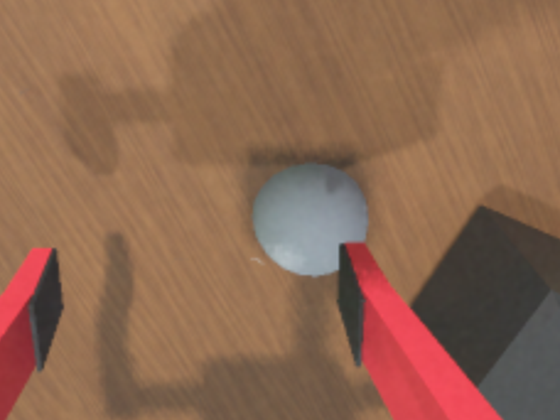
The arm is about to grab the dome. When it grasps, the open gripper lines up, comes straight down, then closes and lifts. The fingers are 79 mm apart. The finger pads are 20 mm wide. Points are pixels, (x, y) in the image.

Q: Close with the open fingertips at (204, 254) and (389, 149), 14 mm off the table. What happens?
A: It slips out of the fingers as they lift.
